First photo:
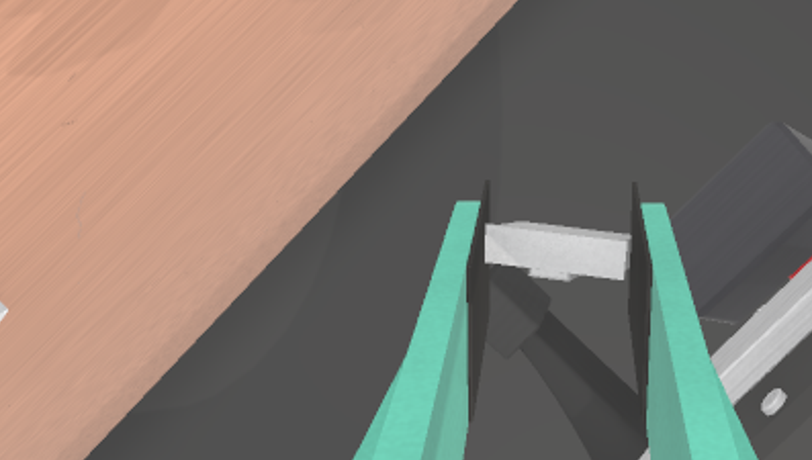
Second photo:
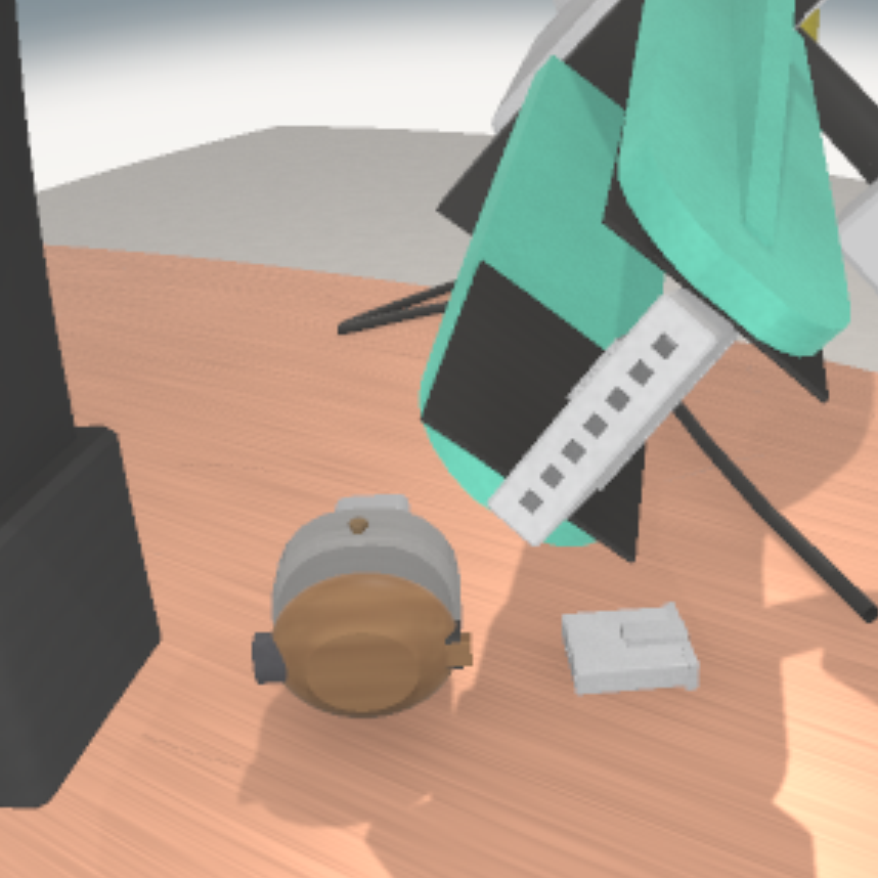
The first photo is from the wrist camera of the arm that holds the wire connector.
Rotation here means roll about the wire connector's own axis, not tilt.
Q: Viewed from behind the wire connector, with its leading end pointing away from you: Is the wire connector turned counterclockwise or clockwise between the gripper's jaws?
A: Clockwise
